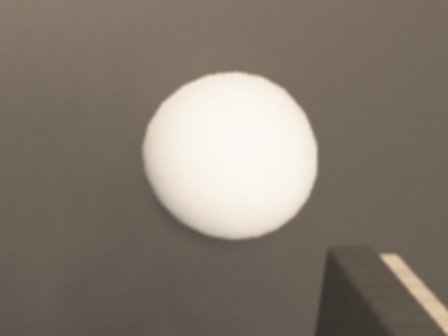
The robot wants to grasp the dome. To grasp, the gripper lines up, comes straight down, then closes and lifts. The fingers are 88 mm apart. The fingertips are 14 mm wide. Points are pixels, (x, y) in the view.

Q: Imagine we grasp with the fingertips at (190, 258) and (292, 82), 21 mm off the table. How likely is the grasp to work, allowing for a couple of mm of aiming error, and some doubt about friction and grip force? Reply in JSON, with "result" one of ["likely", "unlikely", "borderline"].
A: {"result": "borderline"}
